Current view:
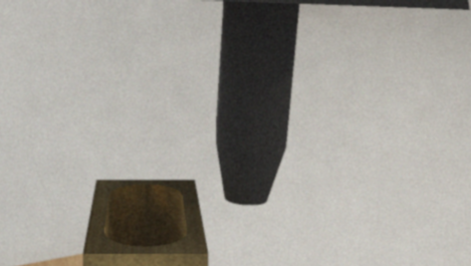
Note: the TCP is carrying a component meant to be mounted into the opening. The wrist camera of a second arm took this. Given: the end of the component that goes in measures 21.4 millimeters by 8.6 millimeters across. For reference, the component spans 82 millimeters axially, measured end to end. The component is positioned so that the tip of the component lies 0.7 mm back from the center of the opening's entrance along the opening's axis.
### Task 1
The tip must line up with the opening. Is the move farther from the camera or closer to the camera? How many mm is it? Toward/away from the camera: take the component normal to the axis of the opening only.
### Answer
8 mm closer
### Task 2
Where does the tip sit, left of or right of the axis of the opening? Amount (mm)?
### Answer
13 mm right
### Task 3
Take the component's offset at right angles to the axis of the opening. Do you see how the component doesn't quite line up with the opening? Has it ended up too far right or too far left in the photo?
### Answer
It's ended up too far right.
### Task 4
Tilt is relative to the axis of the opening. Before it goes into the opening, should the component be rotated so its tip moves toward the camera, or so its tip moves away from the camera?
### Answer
It should be rotated so its tip moves away from the camera.
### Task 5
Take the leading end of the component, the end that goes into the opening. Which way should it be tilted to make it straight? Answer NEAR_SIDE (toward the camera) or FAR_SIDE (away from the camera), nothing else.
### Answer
FAR_SIDE
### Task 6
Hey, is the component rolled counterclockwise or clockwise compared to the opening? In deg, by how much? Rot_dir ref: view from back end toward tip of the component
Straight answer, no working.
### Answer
4.6° clockwise
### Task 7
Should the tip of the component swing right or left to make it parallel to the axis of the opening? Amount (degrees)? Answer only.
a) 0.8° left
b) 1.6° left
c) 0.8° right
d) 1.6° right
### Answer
d
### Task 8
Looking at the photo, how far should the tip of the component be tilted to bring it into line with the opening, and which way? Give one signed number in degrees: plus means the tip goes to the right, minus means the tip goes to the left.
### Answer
1.6°
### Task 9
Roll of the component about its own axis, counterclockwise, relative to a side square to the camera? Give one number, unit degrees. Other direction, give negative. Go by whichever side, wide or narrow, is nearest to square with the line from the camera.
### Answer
+3.2
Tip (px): (244, 189)
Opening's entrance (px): (145, 212)
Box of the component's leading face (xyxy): [223, 175, 267, 205]
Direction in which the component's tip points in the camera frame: [-0.03, 0.94, 0.35]
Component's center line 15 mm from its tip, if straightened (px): (250, 77)
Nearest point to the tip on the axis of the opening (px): (145, 206)
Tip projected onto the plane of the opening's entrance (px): (244, 194)
